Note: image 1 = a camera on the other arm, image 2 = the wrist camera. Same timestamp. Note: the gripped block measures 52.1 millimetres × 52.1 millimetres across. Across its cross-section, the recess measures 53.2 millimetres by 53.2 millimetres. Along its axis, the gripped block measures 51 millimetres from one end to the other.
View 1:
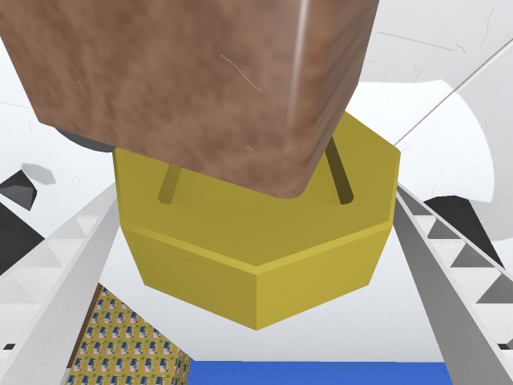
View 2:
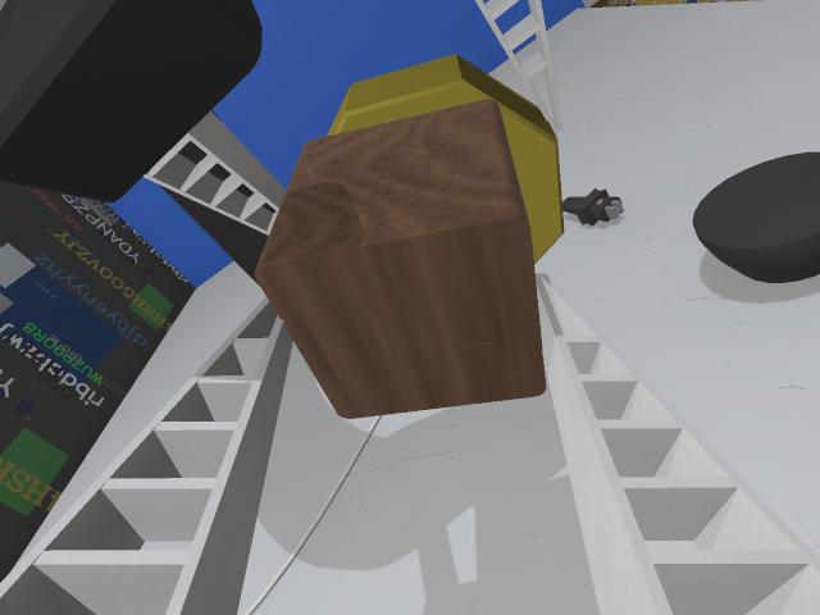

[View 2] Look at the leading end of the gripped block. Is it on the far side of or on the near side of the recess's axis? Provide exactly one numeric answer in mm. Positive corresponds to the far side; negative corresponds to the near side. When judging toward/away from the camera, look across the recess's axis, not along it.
-22

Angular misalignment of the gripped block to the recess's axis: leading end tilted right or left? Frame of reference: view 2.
Right

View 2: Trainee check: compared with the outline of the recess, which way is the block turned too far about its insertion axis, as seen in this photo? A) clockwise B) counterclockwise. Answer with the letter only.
A

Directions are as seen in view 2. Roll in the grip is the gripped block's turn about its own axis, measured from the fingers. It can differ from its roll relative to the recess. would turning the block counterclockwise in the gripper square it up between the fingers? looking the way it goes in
no

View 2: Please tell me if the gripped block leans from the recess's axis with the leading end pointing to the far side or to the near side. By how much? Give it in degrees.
Near side, 2°

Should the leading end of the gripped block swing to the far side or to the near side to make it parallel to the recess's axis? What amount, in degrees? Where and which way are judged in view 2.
Far side, 2°

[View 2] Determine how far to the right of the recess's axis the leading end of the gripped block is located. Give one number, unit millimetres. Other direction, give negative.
-5

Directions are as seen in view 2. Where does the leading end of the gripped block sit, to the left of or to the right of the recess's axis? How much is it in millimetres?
Left, 5 mm

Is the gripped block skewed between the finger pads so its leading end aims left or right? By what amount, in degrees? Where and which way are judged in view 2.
Right, 1°
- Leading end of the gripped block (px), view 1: (221, 97)
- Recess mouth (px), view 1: (255, 149)
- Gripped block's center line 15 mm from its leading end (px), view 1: (219, 21)
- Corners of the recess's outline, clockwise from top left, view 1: (188, 112), (323, 112), (356, 204), (154, 204)
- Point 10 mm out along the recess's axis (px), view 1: (255, 121)
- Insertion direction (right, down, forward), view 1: [0.00, 0.76, 0.65]
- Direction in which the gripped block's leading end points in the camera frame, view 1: [-0.04, 0.76, 0.65]
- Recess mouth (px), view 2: (435, 219)
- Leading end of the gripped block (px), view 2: (418, 206)
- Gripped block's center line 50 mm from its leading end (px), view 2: (415, 334)
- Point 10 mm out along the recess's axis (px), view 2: (437, 235)
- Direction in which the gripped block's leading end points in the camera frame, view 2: [0.03, -0.69, 0.72]
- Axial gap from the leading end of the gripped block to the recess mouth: 27 mm
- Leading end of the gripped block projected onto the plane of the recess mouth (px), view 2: (417, 163)
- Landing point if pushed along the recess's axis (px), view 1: (228, 190)
